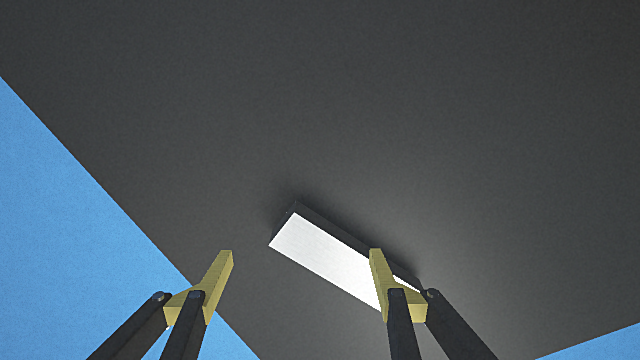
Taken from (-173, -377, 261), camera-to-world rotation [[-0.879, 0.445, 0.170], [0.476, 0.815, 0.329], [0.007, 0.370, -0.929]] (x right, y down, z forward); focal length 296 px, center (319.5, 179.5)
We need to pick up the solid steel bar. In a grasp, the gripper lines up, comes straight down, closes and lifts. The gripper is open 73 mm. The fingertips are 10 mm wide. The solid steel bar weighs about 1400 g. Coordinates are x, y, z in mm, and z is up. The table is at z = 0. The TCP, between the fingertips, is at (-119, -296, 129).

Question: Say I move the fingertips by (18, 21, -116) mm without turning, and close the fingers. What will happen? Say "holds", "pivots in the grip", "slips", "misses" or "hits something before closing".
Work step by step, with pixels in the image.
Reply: Open fingertips: (262, 205) and (341, 204)
Their height above the table: 13 mm
Way in: clear.
The fingers overlap it by 12 mm from their tips.
They meet a corner or a slope.
That's too steep for friction to hold.
Answer: slips

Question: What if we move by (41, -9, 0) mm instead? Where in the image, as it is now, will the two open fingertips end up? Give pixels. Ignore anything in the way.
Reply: (160, 276) and (294, 274)

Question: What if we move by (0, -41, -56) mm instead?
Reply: (219, 161) and (329, 160)

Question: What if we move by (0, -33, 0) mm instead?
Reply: (194, 209) and (341, 207)

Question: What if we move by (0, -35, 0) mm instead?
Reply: (191, 206) and (339, 204)

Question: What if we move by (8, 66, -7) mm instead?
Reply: (285, 332) and (400, 331)

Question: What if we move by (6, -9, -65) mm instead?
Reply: (242, 197) and (341, 196)

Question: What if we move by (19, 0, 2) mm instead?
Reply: (203, 274) and (338, 272)

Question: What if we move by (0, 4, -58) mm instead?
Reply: (257, 213) and (358, 211)
